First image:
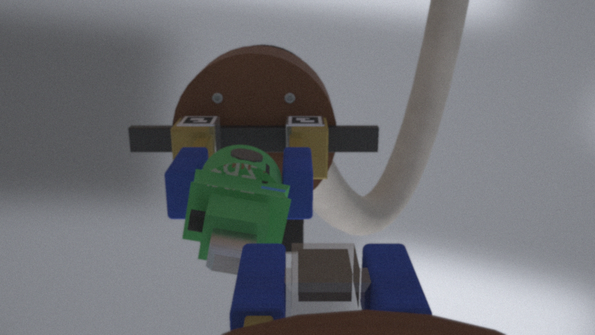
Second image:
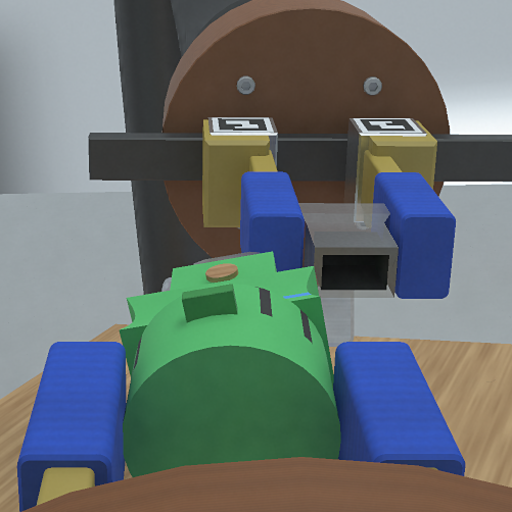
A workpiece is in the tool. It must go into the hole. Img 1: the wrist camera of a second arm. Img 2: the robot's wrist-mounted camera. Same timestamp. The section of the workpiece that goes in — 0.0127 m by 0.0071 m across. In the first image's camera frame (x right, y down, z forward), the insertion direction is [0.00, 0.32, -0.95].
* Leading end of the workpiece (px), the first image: (230, 265)

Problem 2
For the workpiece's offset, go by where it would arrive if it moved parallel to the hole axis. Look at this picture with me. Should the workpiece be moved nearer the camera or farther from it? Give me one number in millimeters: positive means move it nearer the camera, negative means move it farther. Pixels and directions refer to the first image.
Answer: +3.0 mm
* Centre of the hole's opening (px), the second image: (354, 272)

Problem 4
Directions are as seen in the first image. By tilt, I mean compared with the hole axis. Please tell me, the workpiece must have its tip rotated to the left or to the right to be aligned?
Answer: To the left.

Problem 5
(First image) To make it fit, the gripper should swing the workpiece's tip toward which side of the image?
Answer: Left
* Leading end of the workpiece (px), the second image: (229, 267)

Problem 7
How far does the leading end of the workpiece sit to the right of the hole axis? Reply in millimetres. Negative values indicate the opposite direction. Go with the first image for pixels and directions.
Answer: -24.5

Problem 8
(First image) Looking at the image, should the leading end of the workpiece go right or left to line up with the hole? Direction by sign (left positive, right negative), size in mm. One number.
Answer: -24.5

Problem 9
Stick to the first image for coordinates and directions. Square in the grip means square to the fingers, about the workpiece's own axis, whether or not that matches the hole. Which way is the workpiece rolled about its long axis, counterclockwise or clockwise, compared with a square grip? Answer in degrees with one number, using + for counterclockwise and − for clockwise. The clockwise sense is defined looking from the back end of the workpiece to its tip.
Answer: 12
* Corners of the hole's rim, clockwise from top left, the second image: (322, 255), (389, 255), (386, 290), (320, 290)
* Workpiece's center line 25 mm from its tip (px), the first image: (235, 224)
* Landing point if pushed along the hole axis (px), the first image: (229, 265)

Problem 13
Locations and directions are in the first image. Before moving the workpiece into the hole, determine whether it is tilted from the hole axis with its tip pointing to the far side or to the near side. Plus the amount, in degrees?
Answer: 1 degree to the far side

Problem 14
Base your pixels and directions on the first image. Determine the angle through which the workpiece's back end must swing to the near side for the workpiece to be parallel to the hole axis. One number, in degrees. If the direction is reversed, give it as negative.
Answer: -1
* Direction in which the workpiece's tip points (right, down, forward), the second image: [0.03, -0.34, 0.94]
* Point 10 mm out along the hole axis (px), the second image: (363, 293)
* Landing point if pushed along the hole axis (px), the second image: (229, 266)
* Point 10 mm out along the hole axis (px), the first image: (321, 244)
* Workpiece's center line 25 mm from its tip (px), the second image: (230, 324)
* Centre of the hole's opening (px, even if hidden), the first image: (322, 261)

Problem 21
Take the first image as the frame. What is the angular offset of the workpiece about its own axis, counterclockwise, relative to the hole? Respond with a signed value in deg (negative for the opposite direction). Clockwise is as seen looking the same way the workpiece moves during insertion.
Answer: 12

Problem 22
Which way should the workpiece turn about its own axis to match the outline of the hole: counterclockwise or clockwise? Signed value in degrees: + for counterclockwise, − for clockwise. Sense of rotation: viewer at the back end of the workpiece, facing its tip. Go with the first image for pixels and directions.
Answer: -12

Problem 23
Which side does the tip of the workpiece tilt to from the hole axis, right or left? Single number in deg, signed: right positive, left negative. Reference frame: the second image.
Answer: 3

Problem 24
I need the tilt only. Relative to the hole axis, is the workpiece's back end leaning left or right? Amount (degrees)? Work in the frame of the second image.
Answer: 3 degrees left
